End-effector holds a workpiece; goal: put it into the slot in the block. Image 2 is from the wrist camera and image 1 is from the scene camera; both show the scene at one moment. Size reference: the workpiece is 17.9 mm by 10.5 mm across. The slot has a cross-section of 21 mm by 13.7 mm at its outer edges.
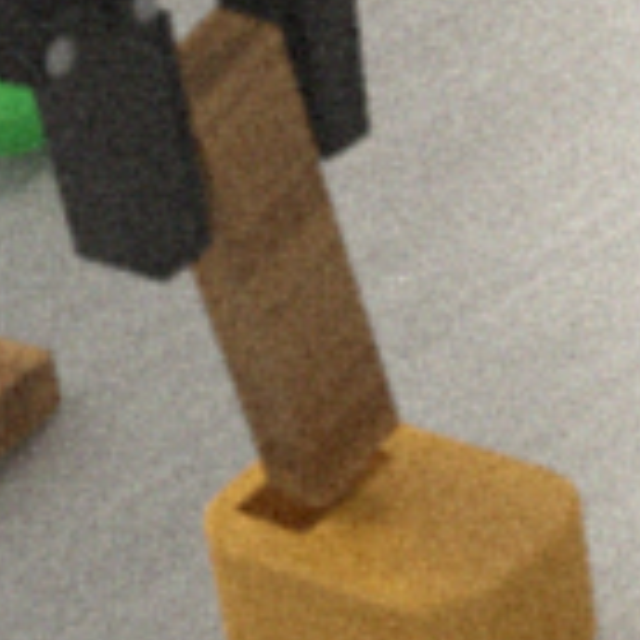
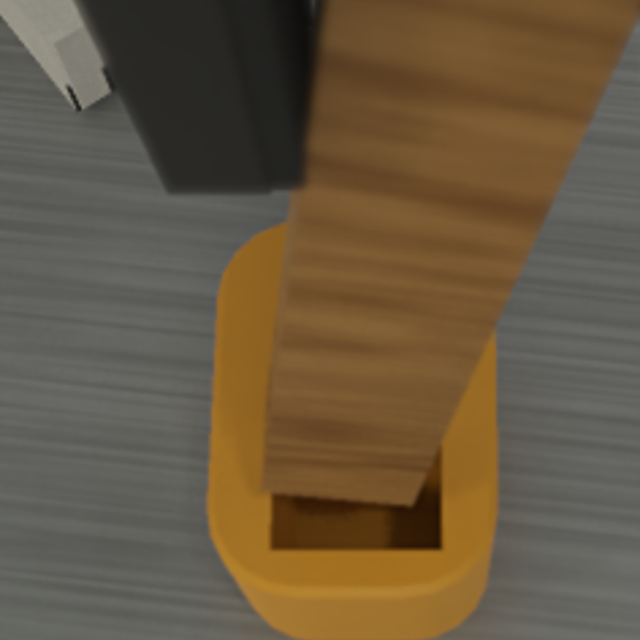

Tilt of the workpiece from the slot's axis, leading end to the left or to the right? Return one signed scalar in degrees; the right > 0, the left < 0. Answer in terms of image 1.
6

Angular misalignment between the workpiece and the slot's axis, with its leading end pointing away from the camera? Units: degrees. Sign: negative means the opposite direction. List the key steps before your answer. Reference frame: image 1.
If it were straight, the workpiece would be seen about 55° from end-on
It's seen about 43° from end-on
Its rear end leans 55 - 43 = 12° nearer to the camera, so its leading end points further from the camera
Final answer: 12
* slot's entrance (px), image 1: (315,482)
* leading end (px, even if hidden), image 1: (337,459)
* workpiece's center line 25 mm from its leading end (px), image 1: (298,343)
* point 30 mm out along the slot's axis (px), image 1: (285,310)
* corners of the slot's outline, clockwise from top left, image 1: (230,510), (324,432), (398,455), (305,535)
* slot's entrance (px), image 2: (356,497)
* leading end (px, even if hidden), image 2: (337,461)
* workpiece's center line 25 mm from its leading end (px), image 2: (370,342)
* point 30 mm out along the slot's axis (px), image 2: (332,378)
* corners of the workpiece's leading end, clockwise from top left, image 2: (271,422), (403,436), (403,501), (268,489)
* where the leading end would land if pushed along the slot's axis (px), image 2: (340,474)
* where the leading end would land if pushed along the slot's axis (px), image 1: (340,480)
